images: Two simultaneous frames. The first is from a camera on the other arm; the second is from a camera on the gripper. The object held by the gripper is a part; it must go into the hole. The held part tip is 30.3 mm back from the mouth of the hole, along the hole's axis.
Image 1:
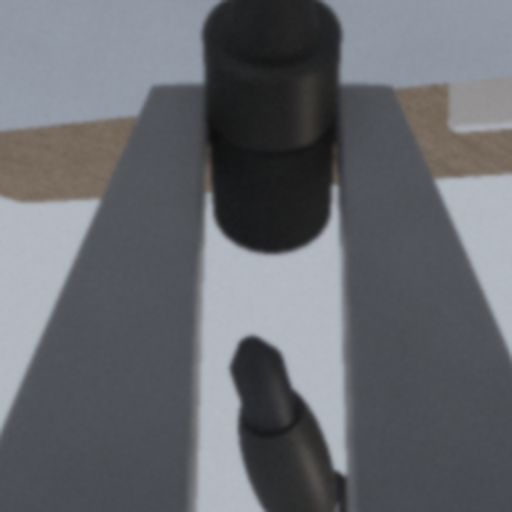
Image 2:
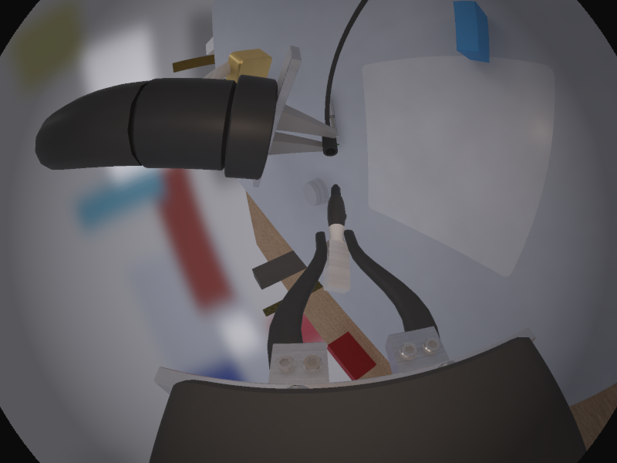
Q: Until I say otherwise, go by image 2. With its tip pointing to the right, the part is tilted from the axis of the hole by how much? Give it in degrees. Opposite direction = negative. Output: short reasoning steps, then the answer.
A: Tip at [335, 185]
50 mm back along its center line: [336, 244]
If it were straight, that would be at [341, 252]
The difference has a component of 3.8 px to the left
At about 1.65 px/mm, that's 3.8 / 1.65 = 2.3 mm
Its rear end leans asin(2.3 / 50) = 3° that way, so its tip points to the right
=> 3

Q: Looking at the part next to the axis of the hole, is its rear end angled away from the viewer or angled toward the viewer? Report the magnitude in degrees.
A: toward, 14°

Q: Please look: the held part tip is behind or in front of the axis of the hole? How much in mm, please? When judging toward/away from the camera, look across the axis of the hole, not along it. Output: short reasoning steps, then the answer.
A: Image 2: tip at [335, 185], hole at [330, 151]
Image 1: tip at [250, 345], hole at [272, 206]
Let g be the gap along the axis, d the offset away from image 2's camera, and s the offset to the right in image 2
s ≈ 1.1 mm
In image 2 it looks 24.8 mm out along the axis: 0.74 g + 0.67 d = 24.8
In image 1 it looks 16.7 mm out along the axis: 0.62 g - 0.38 d - 0.69 s = 16.7
Solving: g = 30.3 mm, d = 3.5 mm
=> behind, 3.5 mm

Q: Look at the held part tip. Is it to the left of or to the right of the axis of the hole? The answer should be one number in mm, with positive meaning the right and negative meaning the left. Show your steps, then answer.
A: Tip at [335, 185], hole at [330, 151]
Gap along the axis ≈ 30.3 mm
Pushed straight in, it lands at [332, 154]
Its miss has a component of 1.4 px to the right
Scale that way ≈ 1.27 px/mm
Offset = 1.4 / 1.27 = 1.1 mm
=> 1.1

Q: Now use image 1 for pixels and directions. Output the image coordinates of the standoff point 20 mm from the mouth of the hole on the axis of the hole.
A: [272, 317]

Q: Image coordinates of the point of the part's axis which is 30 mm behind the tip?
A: [294, 482]

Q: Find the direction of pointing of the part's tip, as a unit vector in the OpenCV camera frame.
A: [-0.19, -0.75, -0.63]

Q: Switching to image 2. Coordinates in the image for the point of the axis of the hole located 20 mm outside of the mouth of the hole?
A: [332, 171]

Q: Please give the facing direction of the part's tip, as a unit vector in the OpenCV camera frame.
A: [0.06, -0.81, 0.58]

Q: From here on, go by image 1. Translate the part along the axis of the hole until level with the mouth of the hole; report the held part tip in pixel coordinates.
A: [245, 185]

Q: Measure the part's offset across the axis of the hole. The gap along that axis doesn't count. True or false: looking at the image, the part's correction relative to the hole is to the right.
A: True

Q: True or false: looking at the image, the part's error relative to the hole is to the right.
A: False

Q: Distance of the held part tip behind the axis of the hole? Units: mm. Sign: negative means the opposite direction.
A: 2.8

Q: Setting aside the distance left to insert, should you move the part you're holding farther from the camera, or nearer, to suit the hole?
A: Nearer

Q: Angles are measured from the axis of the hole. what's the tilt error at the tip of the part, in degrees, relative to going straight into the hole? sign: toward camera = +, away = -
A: -9°
